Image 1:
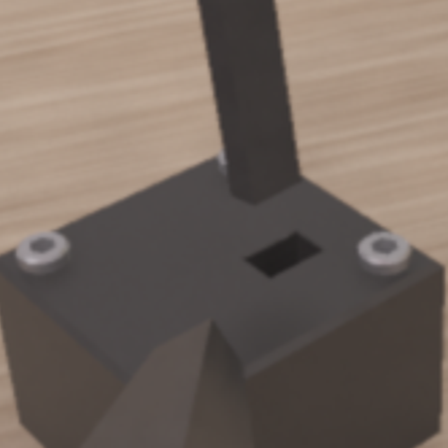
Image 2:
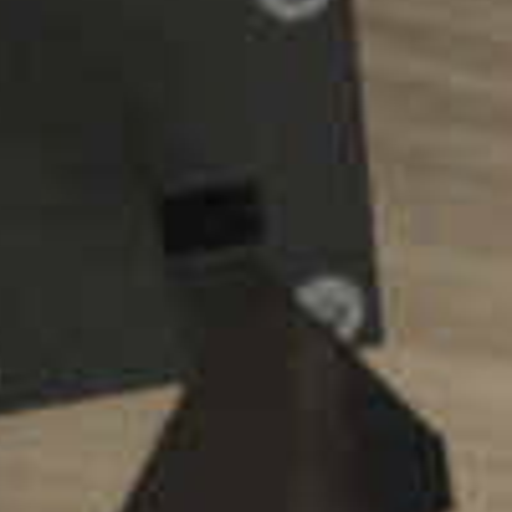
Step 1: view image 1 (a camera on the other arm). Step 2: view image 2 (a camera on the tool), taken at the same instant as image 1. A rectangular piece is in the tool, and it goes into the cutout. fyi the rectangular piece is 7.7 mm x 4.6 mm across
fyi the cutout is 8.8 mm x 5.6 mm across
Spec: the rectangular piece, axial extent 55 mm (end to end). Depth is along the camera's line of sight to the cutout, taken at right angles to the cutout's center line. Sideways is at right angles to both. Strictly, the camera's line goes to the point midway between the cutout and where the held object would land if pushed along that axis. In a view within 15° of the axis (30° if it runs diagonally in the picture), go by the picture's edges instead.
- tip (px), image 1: (266, 188)
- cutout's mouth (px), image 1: (283, 253)
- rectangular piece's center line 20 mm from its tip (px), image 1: (242, 37)
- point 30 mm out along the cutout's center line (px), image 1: (272, 48)
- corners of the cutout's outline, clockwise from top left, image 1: (242, 257), (295, 230), (323, 249), (270, 277)
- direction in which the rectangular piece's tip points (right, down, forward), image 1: [0.13, 0.87, 0.48]
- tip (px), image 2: (208, 286)
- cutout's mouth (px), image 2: (211, 220)
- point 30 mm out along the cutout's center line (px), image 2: (293, 354)
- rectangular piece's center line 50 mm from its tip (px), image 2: (362, 465)
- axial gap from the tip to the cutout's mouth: 11.9 mm
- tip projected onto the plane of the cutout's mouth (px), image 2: (181, 236)
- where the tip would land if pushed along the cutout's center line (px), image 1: (271, 265)

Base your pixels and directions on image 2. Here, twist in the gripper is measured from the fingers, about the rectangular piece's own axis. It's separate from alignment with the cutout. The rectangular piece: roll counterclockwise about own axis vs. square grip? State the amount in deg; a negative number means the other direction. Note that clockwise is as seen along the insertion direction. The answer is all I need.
-24

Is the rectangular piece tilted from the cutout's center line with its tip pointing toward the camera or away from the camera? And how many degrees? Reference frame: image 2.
away, 8°

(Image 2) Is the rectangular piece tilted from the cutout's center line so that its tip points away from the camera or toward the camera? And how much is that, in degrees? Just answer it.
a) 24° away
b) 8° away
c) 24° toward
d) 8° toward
b

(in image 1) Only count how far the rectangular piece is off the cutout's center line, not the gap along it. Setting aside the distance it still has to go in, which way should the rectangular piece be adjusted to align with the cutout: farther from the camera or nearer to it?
Farther

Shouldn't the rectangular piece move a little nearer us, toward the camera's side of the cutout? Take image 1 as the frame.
No
